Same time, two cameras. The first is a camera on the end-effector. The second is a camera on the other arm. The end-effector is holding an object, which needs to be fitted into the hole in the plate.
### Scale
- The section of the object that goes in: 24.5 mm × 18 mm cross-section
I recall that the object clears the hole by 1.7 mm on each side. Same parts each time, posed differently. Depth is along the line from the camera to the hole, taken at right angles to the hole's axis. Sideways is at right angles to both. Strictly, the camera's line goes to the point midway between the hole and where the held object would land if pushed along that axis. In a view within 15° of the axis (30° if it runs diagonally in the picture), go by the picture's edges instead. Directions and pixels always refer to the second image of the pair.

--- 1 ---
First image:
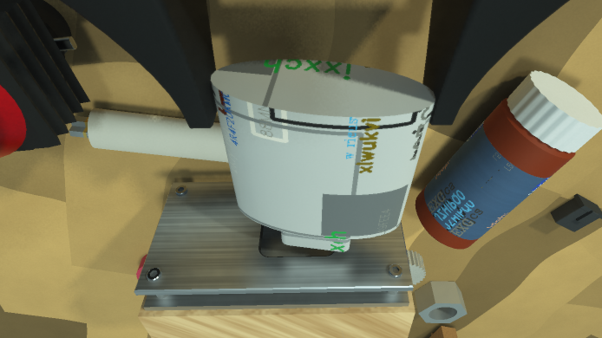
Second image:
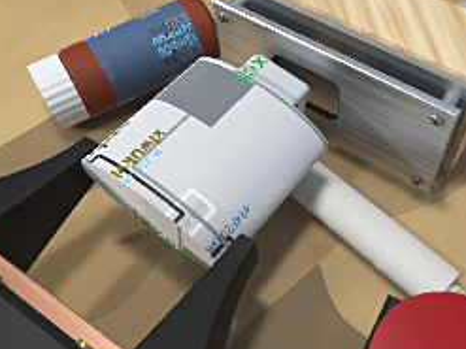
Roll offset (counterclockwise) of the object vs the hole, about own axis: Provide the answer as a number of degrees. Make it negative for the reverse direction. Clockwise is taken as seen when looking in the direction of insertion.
-8

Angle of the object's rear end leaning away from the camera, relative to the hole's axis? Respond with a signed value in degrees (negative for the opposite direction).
-3
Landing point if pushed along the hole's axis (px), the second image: (287, 76)

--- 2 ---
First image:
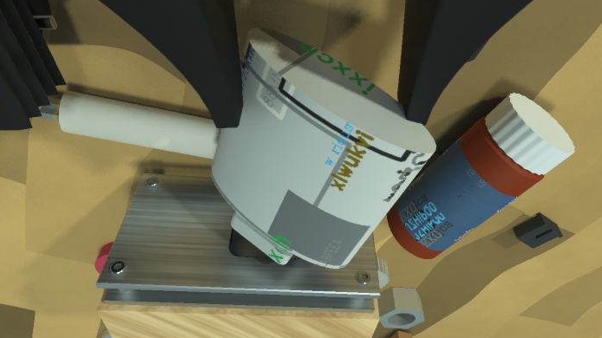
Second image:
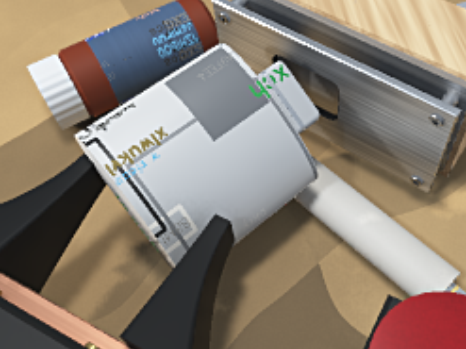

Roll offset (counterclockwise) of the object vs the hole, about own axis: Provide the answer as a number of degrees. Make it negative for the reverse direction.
-31

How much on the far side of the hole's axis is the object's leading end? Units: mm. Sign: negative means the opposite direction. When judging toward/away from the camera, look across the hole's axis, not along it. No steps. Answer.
-4.1
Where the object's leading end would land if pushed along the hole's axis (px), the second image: (305, 80)

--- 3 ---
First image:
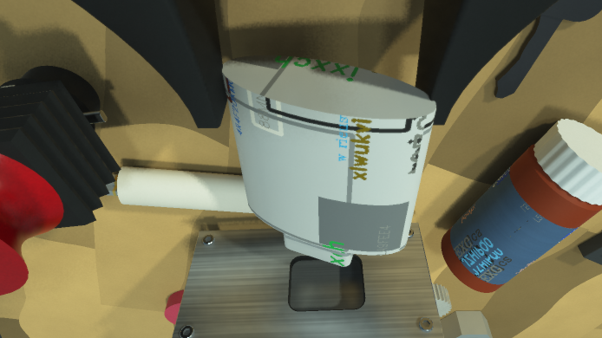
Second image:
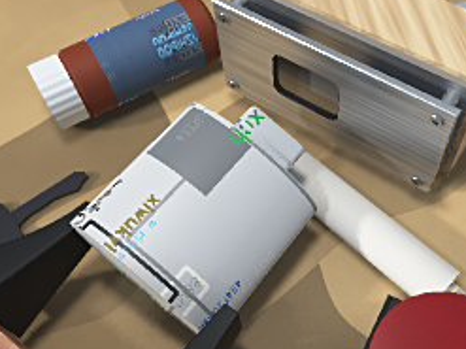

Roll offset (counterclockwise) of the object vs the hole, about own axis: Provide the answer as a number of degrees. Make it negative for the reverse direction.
-20

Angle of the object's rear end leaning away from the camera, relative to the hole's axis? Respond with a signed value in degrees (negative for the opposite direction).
1

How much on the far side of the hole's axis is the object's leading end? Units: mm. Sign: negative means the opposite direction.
5.3
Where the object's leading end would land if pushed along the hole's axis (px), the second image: (304, 98)
